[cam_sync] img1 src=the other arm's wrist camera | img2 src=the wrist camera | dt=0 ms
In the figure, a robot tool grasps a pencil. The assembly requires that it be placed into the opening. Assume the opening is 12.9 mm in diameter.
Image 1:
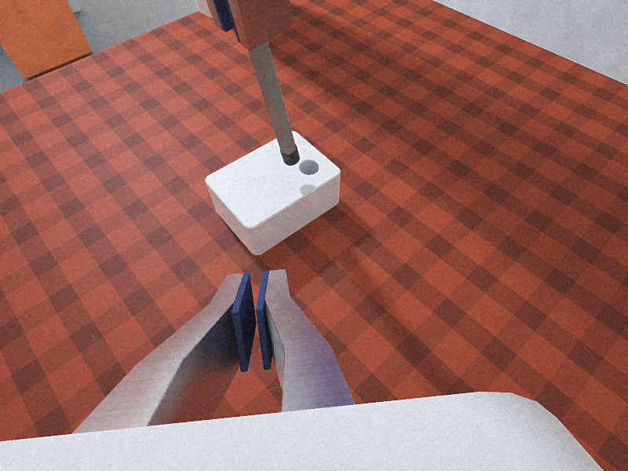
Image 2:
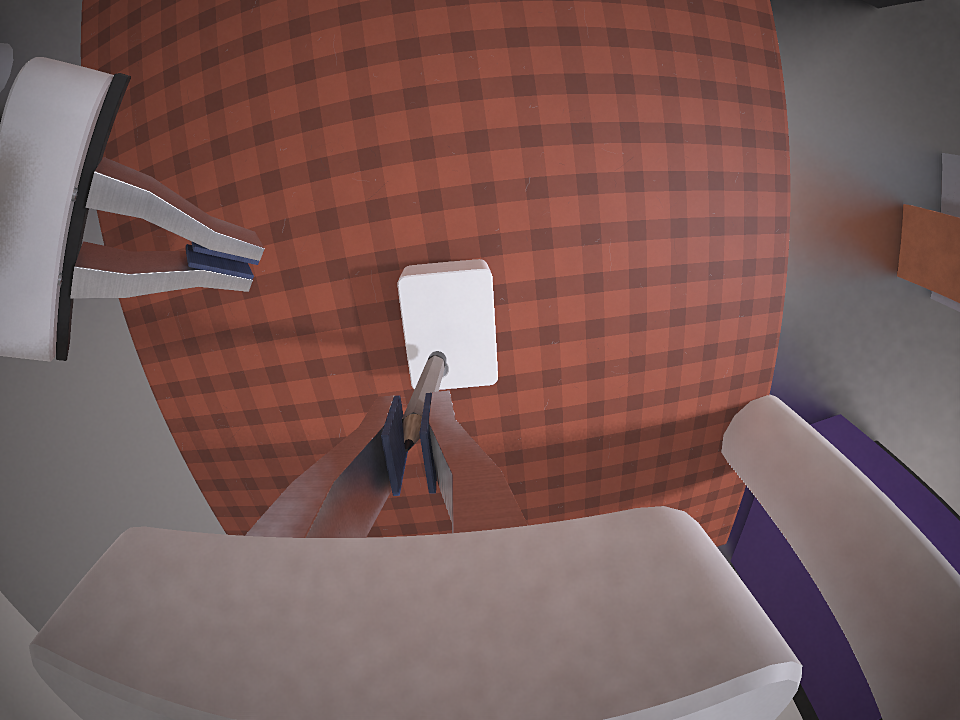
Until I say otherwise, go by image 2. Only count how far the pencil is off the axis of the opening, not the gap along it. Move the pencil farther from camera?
Yes
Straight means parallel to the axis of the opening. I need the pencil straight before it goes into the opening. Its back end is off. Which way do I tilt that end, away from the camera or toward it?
Away from the camera.
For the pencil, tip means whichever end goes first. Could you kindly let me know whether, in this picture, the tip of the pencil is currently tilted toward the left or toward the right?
The tip is tilted toward the right.
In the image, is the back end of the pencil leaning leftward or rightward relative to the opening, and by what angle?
Leftward, 4°
